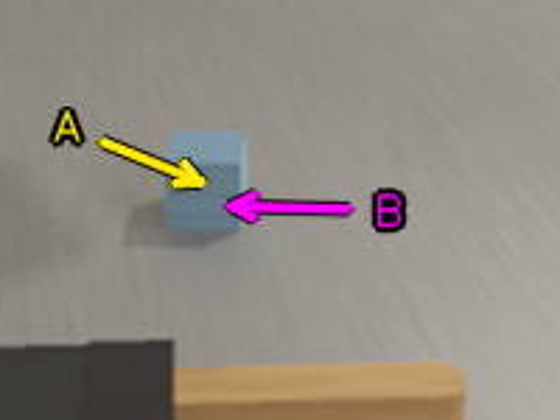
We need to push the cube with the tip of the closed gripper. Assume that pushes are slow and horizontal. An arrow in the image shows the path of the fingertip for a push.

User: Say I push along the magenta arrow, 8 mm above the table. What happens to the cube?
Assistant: It slides, and turns clockwise by about 15° (seen from above).
